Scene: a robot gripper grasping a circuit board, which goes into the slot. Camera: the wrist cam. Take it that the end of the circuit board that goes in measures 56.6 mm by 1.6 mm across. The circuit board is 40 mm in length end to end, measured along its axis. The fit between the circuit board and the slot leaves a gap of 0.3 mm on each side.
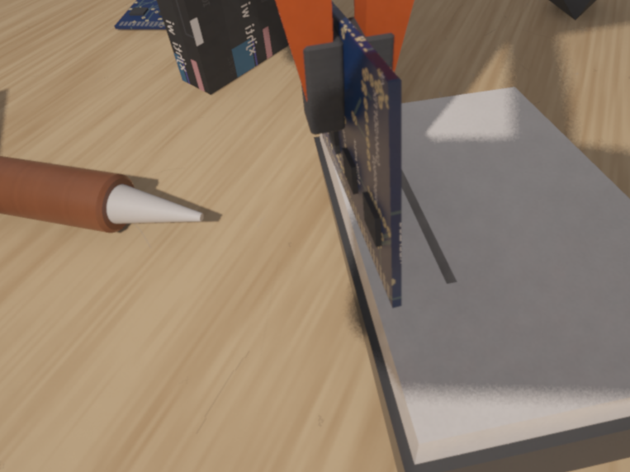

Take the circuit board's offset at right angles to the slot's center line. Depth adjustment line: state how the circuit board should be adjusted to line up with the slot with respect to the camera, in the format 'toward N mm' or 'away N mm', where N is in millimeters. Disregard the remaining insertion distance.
away 14 mm

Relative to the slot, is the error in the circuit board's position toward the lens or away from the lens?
Toward the lens

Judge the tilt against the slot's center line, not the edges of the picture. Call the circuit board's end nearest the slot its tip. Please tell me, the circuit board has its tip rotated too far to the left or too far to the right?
Too far to the right.

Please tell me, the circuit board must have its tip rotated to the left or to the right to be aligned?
To the left.

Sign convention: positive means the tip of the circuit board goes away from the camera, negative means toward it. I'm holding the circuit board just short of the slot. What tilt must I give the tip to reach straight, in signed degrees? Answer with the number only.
4

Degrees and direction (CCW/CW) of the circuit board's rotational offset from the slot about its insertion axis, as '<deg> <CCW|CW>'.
2 CCW

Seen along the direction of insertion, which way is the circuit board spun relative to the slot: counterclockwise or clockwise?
It's spun counterclockwise.

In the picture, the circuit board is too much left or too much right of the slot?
Too much left

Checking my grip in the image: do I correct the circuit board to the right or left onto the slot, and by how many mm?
Right, 12 mm
